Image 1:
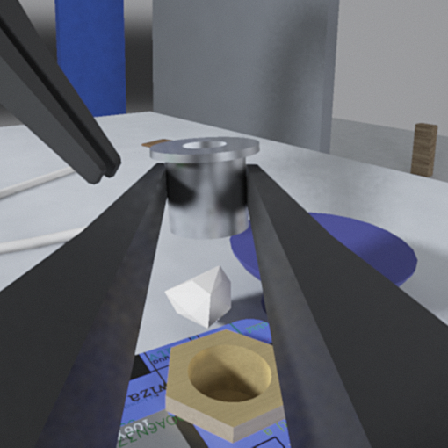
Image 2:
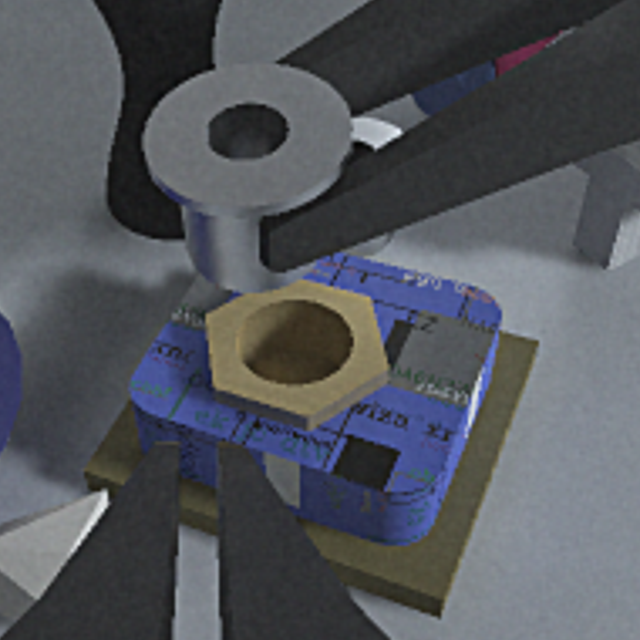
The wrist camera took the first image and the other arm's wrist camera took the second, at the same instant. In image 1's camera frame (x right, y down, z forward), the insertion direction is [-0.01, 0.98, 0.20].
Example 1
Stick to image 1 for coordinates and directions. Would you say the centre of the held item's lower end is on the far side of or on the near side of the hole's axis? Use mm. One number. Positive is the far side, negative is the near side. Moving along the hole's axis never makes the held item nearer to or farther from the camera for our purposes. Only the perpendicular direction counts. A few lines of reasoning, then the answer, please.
Image 1: leading end at (208, 225), hole at (229, 371)
Image 2: leading end at (256, 239), hole at (294, 340)
Let g be the gap along the axis, d the offset away from image 1's camera, and s the offset to the right in image 1
s ≈ -6.0 mm
In image 1 it looks 34.2 mm out along the axis: 0.79 g + 0.61 d + 0.02 s = 34.2
In image 2 it looks 15.6 mm out along the axis: 0.68 g - 0.42 d + 0.6 s = 15.6
Solving: g = 35.0 mm, d = 10.9 mm
So: 10.9
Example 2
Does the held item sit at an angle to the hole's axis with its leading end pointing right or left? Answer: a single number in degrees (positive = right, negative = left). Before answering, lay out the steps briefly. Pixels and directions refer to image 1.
Leading end at (208, 225)
20 mm back along its center line: (204, 151)
If it were straight, that would be at (209, 152)
The difference has a component of 5.5 px left
At about 3.87 px/mm, that's 5.5 / 3.87 = 1.4 mm
Its rear end leans asin(1.4 / 20) = 4° that way, so its leading end points right
So: 4
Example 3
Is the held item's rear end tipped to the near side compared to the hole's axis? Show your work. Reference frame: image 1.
Leading end at (208, 225)
20 mm back along its center line: (204, 151)
If it were straight, that would be at (209, 152)
The difference has a component of 1.3 px to the far side
At about 0.93 px/mm, that's 1.3 / 0.93 = 1.4 mm
Its rear end leans asin(1.4 / 20) = 4° that way, so its leading end points to the near side
So: No
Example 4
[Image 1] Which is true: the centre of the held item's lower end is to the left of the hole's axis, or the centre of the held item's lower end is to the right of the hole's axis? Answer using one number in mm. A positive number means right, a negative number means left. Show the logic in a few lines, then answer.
Leading end at (208, 225), hole at (229, 371)
Gap along the axis ≈ 35.0 mm
Pushed straight in, it lands at (207, 343)
Its miss has a component of 22.3 px left
Scale that way ≈ 3.74 px/mm
Offset = 22.3 / 3.74 = 6.0 mm
So: -6.0
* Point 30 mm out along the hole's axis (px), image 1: (231, 262)
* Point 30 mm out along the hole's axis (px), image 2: (292, 215)
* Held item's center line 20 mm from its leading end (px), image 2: (247, 140)
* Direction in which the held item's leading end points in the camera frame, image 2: [0.12, 0.58, 0.81]
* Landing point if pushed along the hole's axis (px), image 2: (263, 387)
